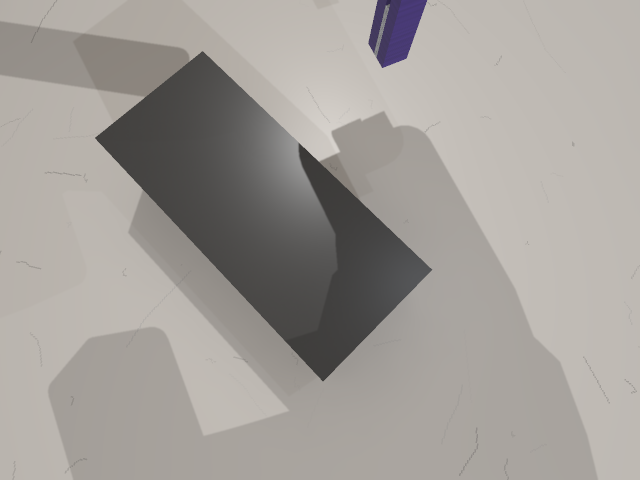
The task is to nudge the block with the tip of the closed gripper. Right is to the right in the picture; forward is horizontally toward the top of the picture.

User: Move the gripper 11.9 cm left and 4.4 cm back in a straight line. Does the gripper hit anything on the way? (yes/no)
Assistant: yes
